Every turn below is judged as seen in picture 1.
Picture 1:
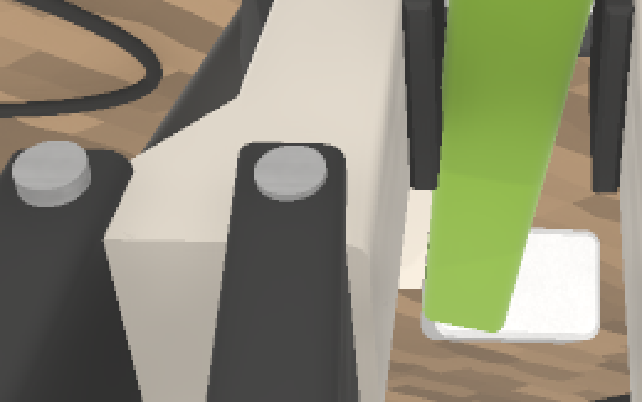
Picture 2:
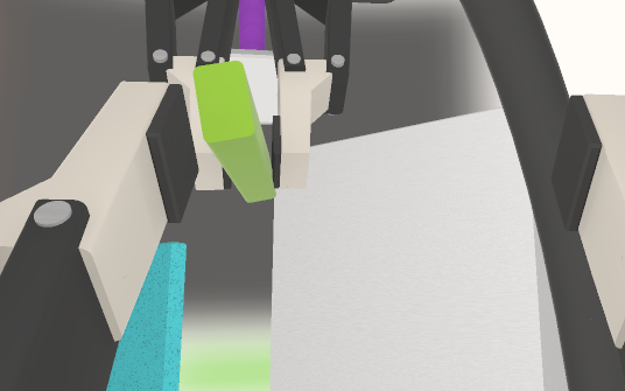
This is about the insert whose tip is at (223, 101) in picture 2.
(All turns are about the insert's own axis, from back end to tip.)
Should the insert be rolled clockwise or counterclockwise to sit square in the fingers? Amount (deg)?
9° counterclockwise
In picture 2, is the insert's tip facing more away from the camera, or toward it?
Toward
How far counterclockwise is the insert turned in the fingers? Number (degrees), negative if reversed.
-9
